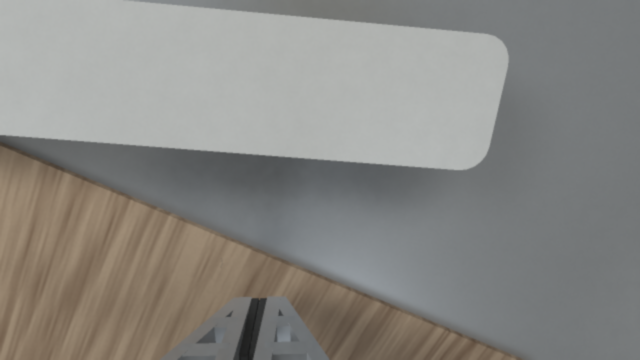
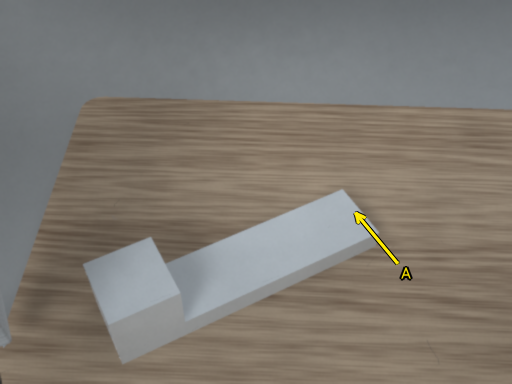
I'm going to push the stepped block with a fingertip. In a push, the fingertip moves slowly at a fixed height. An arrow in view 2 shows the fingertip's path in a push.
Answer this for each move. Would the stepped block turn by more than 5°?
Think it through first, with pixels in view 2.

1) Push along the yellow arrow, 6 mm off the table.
Center of mass: (210, 276)
Path: (397, 262) to (356, 213)
Looking along the push, its line passes 90 mm right of the center of mass.
Pushing on the right turns it counterclockwise.
Answer: Yes.
